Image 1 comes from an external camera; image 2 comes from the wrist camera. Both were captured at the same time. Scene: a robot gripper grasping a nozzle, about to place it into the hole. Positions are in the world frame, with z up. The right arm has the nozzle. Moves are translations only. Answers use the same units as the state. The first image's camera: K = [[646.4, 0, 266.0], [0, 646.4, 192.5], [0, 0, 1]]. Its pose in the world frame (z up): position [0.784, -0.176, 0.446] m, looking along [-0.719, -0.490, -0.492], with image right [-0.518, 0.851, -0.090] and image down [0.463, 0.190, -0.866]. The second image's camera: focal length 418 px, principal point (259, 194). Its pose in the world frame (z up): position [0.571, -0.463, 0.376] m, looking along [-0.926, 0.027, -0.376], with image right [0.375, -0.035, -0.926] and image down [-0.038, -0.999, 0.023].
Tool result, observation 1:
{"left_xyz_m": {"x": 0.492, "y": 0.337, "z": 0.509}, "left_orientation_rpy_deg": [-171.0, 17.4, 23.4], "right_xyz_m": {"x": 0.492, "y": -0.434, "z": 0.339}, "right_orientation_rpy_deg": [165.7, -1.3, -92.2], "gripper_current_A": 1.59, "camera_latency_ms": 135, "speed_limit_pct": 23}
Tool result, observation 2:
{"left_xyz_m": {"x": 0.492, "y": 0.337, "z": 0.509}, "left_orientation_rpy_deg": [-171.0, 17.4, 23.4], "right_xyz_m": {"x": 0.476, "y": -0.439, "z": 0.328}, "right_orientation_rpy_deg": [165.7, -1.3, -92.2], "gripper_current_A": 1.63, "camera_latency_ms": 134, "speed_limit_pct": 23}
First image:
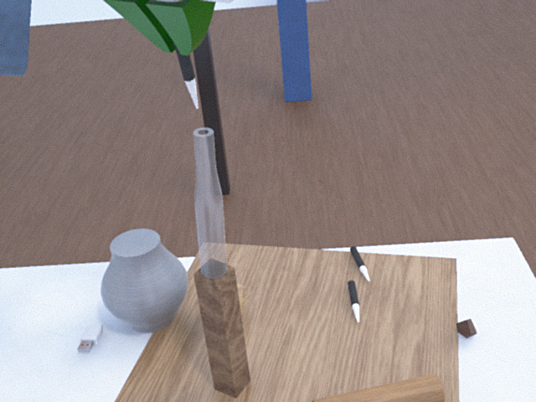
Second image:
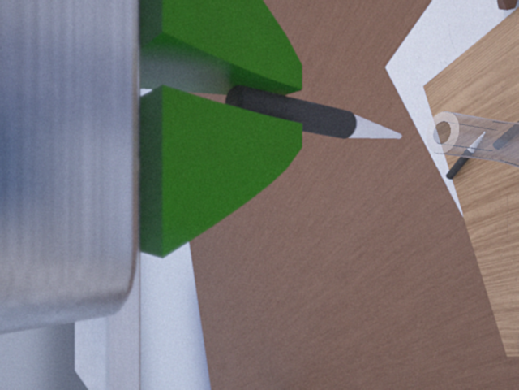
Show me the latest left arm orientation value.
[-171.0, 17.4, 23.4]
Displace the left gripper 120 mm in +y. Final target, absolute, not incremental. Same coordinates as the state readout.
{"x": 0.492, "y": 0.457, "z": 0.509}
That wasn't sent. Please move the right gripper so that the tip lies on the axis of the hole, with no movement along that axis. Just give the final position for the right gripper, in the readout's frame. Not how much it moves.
{"x": 0.476, "y": -0.436, "z": 0.328}
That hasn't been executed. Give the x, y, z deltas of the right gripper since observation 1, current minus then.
{"x": -0.016, "y": -0.005, "z": -0.011}
